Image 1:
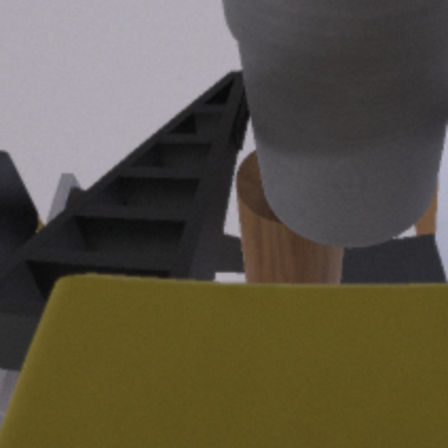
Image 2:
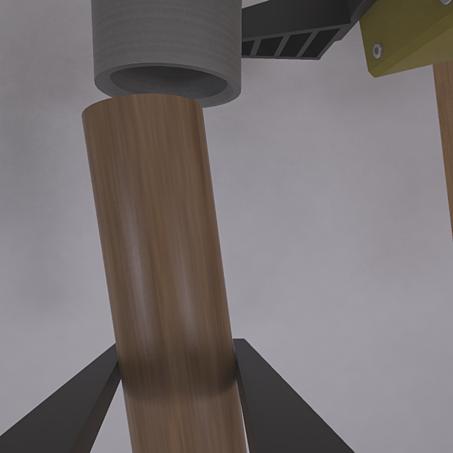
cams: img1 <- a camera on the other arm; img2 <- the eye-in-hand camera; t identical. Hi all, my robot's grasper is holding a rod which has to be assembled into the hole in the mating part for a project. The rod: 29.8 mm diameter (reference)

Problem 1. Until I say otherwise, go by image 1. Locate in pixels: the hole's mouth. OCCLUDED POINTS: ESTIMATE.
(349, 171)
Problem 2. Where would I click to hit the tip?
(292, 179)
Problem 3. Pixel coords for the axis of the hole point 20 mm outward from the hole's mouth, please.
(349, 215)
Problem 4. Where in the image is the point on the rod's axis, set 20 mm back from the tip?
(292, 226)
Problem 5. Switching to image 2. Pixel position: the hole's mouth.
(170, 90)
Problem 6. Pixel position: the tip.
(144, 115)
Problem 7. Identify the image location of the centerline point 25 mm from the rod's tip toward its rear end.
(158, 212)
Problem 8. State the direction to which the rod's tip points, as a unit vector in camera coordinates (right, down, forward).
[-0.13, -0.99, -0.06]
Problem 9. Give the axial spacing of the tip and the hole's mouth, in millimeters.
10.7
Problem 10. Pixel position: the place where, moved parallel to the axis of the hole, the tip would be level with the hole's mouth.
(143, 71)
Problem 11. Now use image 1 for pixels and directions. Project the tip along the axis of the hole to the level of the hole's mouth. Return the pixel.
(289, 153)
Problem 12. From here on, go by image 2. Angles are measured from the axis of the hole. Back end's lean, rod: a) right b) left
a
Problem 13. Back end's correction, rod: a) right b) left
b
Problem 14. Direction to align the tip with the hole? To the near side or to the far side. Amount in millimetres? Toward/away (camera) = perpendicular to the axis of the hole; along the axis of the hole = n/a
14.0 mm to the far side
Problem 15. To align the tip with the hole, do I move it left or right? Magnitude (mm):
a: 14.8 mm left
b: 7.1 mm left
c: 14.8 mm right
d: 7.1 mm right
d
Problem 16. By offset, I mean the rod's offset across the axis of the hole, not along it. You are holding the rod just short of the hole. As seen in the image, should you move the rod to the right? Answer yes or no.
Yes
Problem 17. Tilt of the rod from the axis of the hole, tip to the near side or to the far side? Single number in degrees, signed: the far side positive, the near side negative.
5
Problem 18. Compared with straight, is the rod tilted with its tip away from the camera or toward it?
It's tilted with its tip away from the camera.
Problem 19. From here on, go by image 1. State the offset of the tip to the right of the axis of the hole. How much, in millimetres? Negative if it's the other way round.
-14.3
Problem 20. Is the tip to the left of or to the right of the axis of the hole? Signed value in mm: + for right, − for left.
-14.3
